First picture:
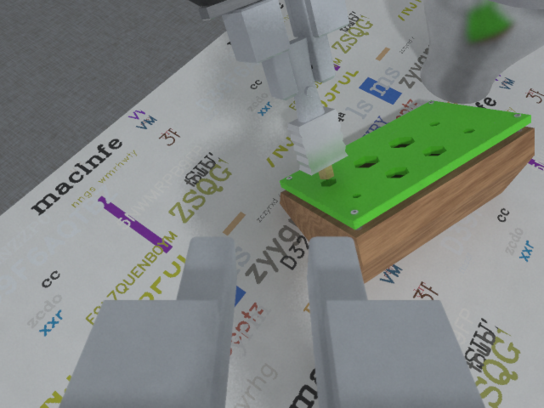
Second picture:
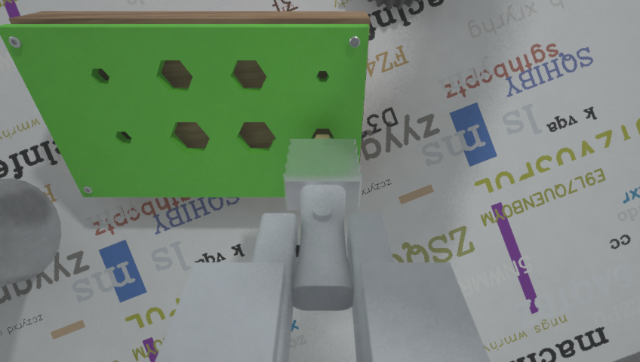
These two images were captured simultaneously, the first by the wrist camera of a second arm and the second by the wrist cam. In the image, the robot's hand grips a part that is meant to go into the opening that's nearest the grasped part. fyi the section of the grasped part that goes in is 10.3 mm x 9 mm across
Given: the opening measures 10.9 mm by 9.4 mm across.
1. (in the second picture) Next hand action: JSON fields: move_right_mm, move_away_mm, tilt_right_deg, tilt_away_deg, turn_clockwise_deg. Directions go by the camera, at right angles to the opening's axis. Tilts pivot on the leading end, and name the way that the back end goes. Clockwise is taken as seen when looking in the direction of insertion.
{"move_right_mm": 0.0, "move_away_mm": 0.0, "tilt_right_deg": 0, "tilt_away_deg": 0, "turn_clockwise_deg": 0}
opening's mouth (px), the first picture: (328, 182)
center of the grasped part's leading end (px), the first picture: (327, 176)
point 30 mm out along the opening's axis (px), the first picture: (317, 140)
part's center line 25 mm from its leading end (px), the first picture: (317, 140)
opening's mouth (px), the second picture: (322, 138)
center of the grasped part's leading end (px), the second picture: (322, 142)
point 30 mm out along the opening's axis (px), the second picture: (322, 172)
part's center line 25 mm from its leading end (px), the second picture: (322, 172)
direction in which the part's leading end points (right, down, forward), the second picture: [0.00, -0.58, 0.82]
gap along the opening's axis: 0.0048 m
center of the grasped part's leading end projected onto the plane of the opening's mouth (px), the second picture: (322, 138)
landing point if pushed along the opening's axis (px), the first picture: (328, 182)
